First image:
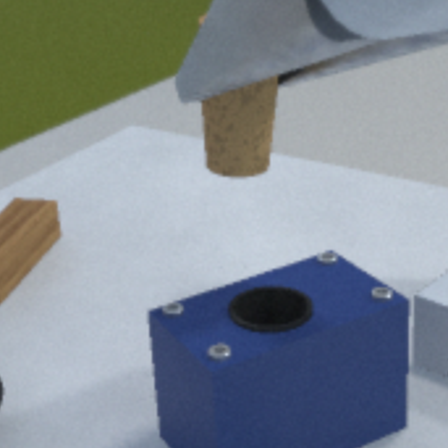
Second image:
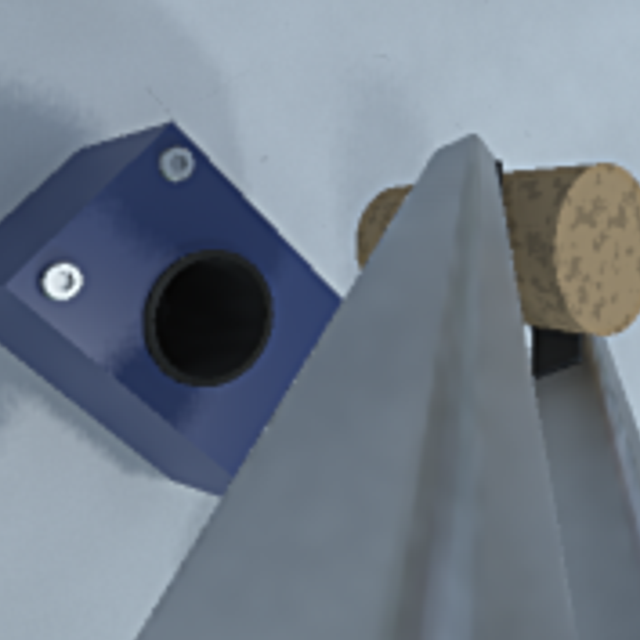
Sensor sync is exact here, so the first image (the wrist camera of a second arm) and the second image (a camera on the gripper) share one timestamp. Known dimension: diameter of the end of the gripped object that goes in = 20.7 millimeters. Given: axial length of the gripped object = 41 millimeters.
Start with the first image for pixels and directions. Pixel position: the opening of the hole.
(270,306)

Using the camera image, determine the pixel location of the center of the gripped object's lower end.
(237,165)

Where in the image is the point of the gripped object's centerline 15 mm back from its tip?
(238,114)

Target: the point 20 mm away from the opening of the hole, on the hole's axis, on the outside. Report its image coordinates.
(268,242)

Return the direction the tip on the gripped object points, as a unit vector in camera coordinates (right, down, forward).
[0.00, 0.92, 0.40]

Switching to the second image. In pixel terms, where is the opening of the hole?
(213,317)

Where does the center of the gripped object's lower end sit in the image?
(400,242)

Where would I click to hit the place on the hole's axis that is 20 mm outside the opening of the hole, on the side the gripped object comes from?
(273,319)

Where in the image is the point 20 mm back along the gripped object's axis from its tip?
(490,245)

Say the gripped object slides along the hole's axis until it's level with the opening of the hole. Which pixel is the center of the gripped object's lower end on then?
(277,250)

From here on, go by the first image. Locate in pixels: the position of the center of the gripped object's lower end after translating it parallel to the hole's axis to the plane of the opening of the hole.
(243,281)

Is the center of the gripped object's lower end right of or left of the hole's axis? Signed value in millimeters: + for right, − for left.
-7.4

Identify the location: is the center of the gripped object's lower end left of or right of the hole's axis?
Left

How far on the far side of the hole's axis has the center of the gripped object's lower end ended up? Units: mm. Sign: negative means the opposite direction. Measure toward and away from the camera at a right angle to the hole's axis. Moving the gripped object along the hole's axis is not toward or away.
15.5

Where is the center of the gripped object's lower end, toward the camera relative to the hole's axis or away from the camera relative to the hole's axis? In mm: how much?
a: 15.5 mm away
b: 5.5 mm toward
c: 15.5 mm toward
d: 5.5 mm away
a

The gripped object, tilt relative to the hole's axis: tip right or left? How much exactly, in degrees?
4° left

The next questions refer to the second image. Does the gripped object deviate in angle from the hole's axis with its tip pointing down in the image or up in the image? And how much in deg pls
3° up

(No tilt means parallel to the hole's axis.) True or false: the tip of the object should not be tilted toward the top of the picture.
True

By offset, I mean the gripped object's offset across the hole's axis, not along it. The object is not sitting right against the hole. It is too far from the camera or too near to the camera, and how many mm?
Too far from the camera, by 12.4 mm.

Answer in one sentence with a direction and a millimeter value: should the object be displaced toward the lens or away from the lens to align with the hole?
It should be displaced 12.4 mm toward the lens.

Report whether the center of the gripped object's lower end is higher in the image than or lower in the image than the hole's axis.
Higher
